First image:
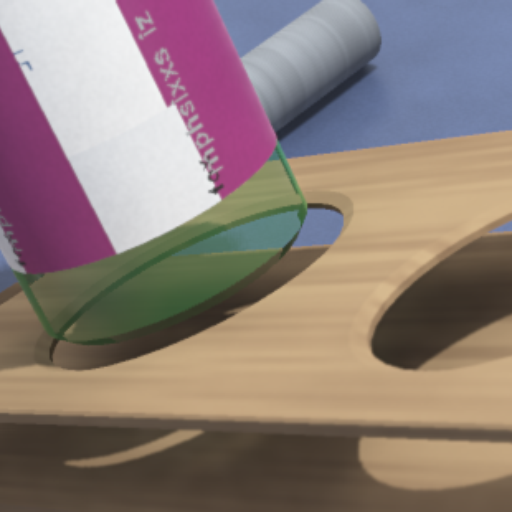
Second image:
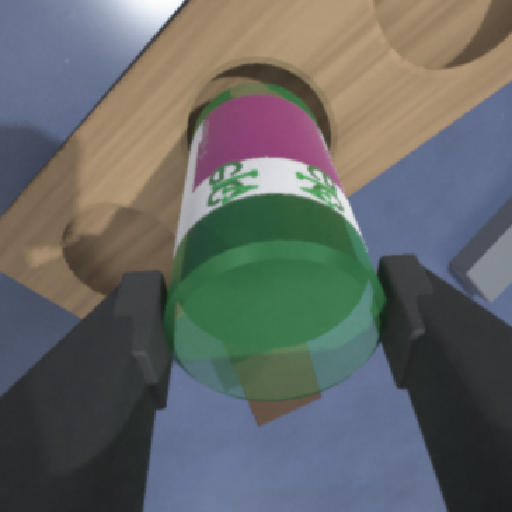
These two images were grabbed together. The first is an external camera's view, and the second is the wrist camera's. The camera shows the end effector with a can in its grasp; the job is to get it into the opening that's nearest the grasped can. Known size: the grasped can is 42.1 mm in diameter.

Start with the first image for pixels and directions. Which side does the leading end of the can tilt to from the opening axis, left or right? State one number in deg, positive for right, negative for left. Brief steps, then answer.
Leading end at (180, 274)
30 mm back along its center line: (88, 90)
If it were straight, that would be at (85, 89)
The difference has a component of 1.8 px right
At about 7.19 px/mm, that's 1.8 / 7.19 = 0.3 mm
Its rear end leans asin(0.3 / 30) = 1° that way, so its leading end points left
Final answer: -1
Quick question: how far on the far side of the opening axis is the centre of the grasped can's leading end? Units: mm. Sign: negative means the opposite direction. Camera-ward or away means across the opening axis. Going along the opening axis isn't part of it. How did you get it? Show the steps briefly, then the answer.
The first image: leading end at (180, 274), opening at (192, 277)
The second image: leading end at (257, 150), opening at (259, 144)
Let g be the gap along the axis, d the offset away from the first image's camera, and s the offset to the right in the first image
s ≈ -1.4 mm
In the first image it looks 1.1 mm out along the axis: 0.96 g + 0.27 d = 1.1
In the second image it looks -0.6 mm across the axis (right is positive): -0.99 d - 0.14 s = -0.6
Solving: g = 0.9 mm, d = 0.8 mm
Final answer: +0.8
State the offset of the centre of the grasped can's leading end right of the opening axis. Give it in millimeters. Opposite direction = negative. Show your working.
Leading end at (180, 274), opening at (192, 277)
Gap along the axis ≈ 0.9 mm
Pushed straight in, it lands at (183, 280)
Its miss has a component of 9.5 px left
Scale that way ≈ 6.89 px/mm
Offset = 9.5 / 6.89 = 1.4 mm
Final answer: -1.4
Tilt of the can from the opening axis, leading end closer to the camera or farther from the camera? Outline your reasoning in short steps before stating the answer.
Leading end at (180, 274)
30 mm back along its center line: (88, 90)
If it were straight, that would be at (85, 89)
The difference has a component of 1.5 px closer to the camera
At about 1.24 px/mm, that's 1.5 / 1.24 = 1.2 mm
Its rear end leans asin(1.2 / 30) = 2° that way, so its leading end points farther from the camera
Final answer: Farther
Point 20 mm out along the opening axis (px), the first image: (130, 155)
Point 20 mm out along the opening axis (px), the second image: (260, 173)
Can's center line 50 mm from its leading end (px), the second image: (266, 233)
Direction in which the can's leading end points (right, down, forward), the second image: [-0.10, -0.69, 0.72]
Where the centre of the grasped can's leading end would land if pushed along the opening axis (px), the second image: (257, 149)
